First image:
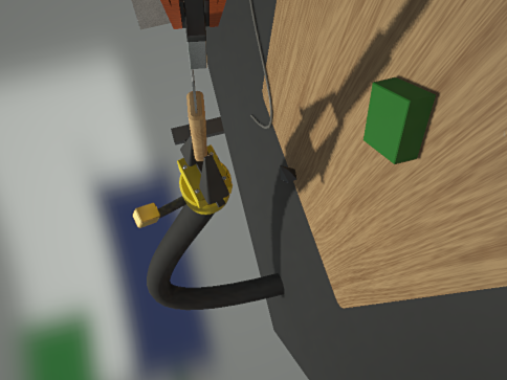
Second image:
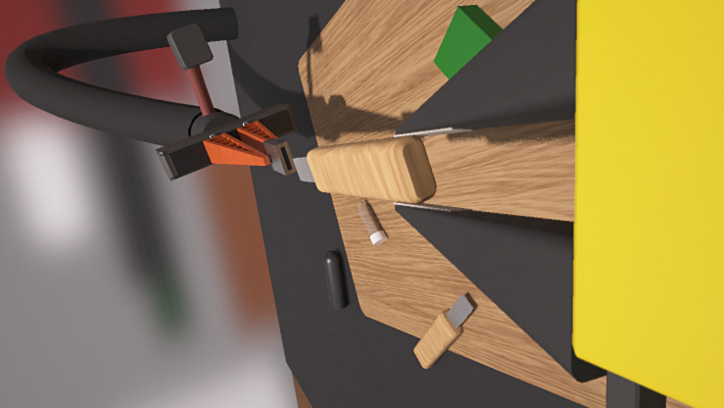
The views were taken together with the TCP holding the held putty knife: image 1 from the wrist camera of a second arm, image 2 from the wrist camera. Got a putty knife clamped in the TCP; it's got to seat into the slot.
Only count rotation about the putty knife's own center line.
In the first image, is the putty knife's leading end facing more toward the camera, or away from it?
Toward
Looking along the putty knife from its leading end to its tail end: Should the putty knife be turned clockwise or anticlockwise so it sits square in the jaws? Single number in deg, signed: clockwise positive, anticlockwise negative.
-22
